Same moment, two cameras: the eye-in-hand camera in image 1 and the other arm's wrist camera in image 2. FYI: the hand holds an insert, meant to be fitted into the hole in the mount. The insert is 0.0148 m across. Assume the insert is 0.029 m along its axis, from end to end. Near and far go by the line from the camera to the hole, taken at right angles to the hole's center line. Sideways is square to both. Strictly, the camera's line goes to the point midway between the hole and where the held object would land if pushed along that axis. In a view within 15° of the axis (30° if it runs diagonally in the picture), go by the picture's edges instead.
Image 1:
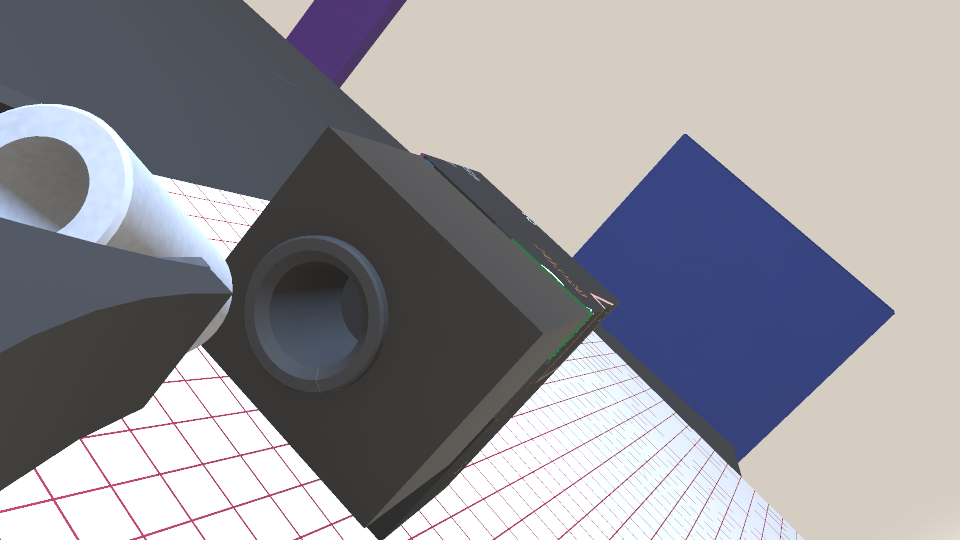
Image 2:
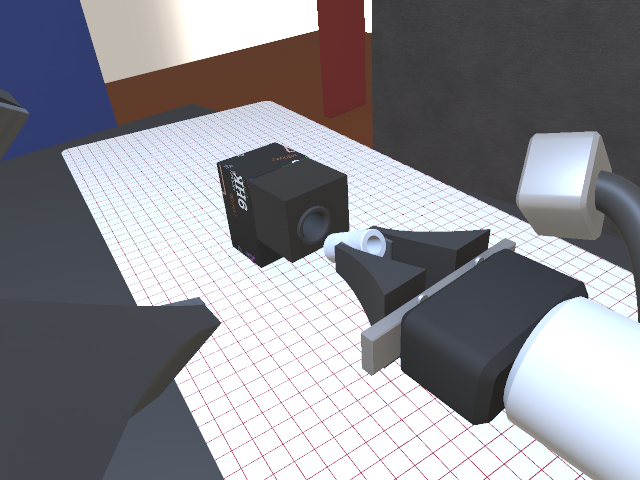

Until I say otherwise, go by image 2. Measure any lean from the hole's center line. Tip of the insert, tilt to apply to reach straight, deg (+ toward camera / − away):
19°
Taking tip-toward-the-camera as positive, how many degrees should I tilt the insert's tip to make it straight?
19 degrees
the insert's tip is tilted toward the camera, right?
no
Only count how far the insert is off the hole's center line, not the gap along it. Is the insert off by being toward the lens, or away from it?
Toward the lens, 4.2 mm.
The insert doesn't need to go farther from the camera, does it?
Yes, it does.
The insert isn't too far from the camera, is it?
No, it isn't.
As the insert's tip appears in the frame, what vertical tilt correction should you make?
Tip tilted up
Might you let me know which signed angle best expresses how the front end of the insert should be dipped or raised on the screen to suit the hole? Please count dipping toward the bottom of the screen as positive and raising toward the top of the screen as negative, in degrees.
-20°
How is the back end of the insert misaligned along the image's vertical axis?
Tilted up
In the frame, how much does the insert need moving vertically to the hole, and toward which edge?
4.3 mm, toward the top edge
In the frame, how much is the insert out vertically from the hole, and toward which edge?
4.3 mm, toward the bottom edge
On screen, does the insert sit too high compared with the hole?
No
